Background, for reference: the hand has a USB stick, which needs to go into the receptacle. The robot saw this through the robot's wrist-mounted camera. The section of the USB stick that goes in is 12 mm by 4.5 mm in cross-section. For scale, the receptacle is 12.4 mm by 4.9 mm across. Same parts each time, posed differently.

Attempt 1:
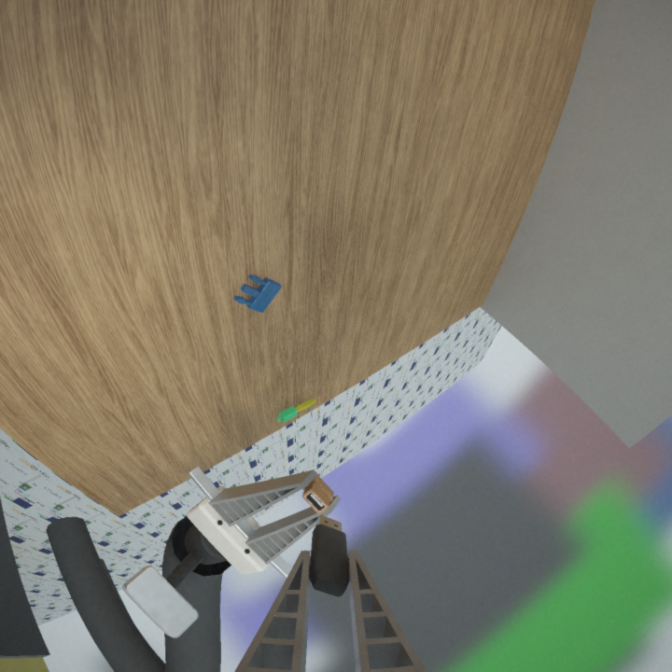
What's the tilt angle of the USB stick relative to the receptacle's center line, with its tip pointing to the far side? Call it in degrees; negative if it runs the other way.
-4

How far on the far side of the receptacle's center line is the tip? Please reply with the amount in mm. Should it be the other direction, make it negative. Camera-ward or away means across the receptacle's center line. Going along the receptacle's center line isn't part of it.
-4

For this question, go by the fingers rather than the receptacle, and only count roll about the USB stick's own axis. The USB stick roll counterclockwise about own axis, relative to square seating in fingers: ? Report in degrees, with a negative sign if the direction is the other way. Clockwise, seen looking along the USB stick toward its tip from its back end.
-25

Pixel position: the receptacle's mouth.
x=315, y=501

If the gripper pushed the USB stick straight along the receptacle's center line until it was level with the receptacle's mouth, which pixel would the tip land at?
x=332, y=499

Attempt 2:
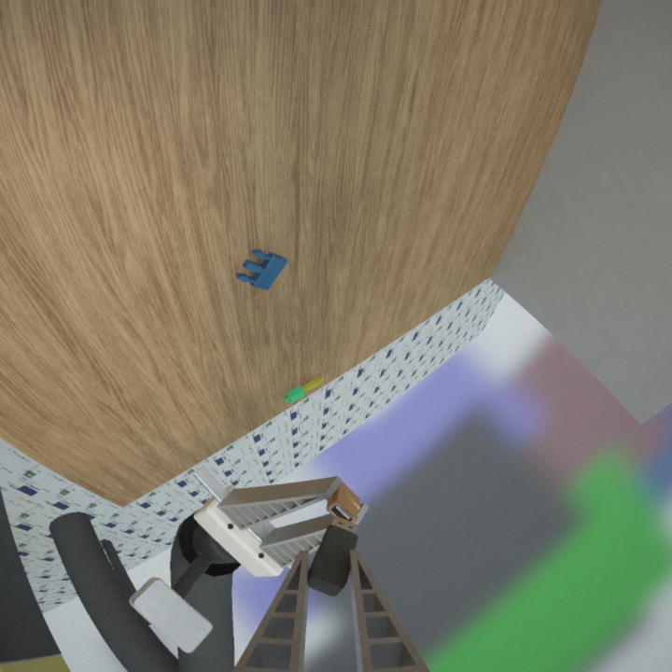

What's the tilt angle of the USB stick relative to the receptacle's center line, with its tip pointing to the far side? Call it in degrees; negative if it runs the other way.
1

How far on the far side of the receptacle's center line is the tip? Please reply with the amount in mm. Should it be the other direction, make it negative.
2

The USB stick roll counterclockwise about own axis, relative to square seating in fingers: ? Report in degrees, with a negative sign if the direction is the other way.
-21

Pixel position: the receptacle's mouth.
x=341, y=514

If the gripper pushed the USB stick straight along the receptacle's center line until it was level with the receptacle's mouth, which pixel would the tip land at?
x=345, y=518

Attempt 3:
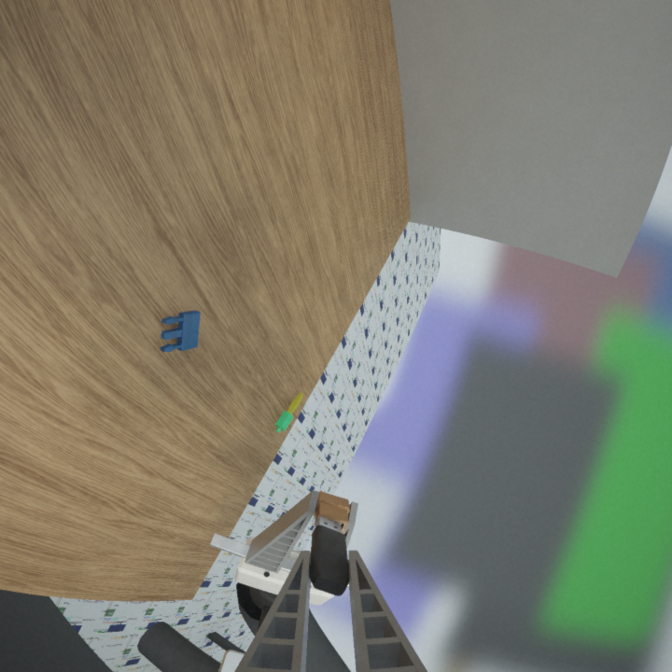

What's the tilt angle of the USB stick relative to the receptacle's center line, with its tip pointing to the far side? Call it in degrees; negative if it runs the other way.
2

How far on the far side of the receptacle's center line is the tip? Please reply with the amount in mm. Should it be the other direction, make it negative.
-1

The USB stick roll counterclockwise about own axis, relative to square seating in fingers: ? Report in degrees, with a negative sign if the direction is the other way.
-26

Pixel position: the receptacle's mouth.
x=331, y=524

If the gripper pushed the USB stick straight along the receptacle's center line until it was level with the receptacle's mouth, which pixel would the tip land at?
x=328, y=523

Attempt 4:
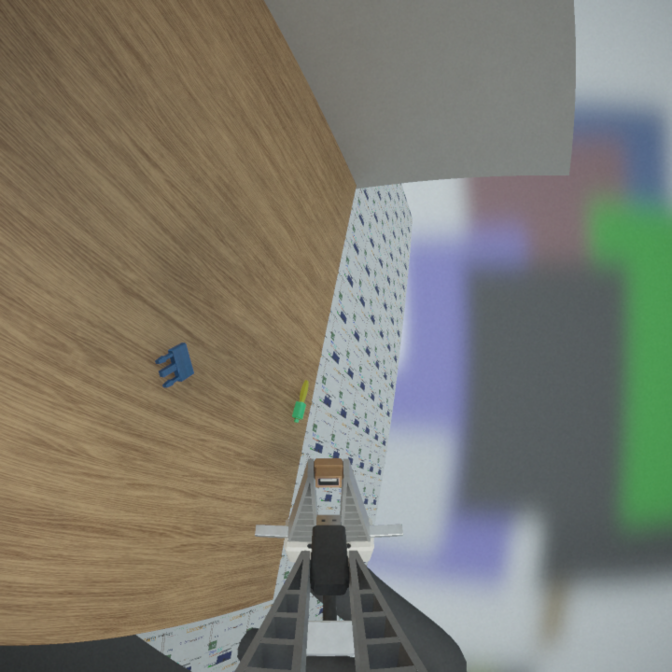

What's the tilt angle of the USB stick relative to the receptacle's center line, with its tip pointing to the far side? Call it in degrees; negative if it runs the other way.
0

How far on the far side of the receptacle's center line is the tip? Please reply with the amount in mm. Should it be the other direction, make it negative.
0

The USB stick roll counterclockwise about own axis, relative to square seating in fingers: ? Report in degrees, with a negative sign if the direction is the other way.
0

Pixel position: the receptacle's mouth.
x=328, y=481

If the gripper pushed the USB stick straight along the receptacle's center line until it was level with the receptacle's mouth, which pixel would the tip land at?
x=328, y=481

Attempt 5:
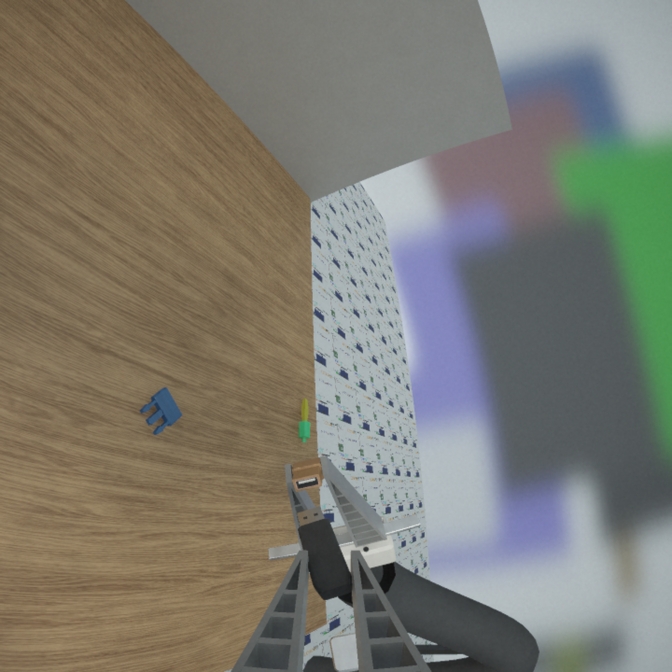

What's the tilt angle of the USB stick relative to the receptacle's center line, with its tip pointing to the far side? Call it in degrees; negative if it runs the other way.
-8

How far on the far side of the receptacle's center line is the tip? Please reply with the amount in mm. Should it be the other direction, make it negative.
3

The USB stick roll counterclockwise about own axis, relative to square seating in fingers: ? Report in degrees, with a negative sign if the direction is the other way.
14

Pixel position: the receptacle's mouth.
x=307, y=483

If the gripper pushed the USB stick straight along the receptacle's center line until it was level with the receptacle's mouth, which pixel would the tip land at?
x=312, y=487
